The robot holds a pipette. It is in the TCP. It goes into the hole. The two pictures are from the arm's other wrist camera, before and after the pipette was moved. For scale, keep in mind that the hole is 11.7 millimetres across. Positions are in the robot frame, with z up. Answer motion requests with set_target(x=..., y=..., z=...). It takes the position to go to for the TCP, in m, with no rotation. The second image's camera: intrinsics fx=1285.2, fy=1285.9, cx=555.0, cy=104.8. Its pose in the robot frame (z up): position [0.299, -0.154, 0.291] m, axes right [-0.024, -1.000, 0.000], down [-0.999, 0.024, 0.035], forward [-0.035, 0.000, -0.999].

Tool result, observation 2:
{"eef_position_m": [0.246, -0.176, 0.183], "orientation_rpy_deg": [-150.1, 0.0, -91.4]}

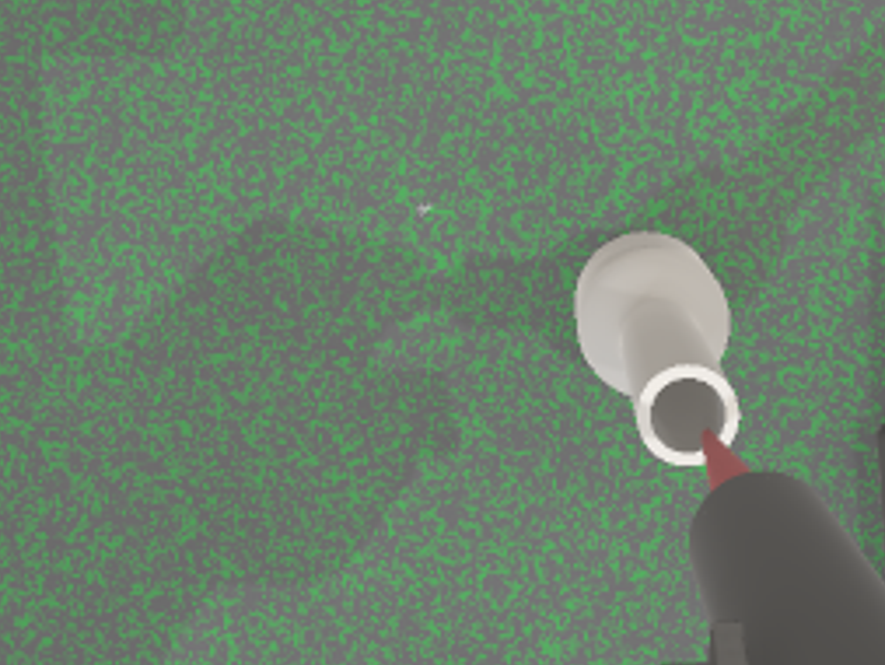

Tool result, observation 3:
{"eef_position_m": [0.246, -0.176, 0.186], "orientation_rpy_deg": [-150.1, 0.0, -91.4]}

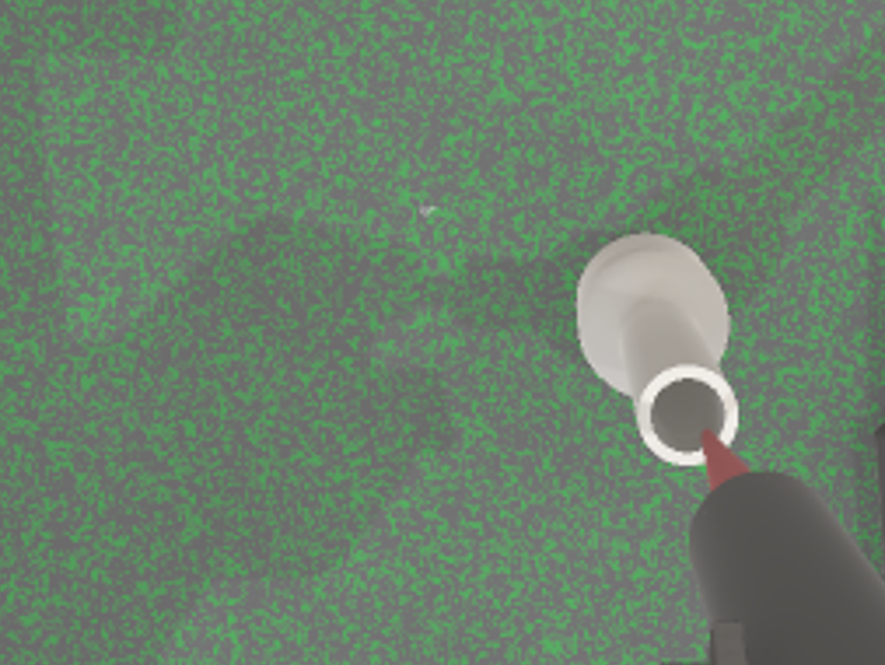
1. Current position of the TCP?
[0.246, -0.176, 0.186]
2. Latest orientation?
[-150.1, 0.0, -91.4]
